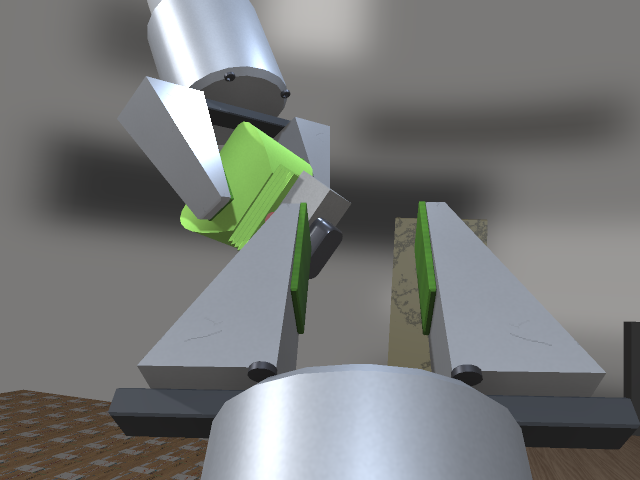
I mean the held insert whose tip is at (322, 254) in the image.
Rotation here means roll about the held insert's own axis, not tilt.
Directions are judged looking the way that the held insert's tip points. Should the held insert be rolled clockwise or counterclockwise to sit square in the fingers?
Clockwise
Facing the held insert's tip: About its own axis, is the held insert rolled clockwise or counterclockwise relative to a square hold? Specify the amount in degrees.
Clockwise, 17 degrees
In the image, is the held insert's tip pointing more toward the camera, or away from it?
Toward
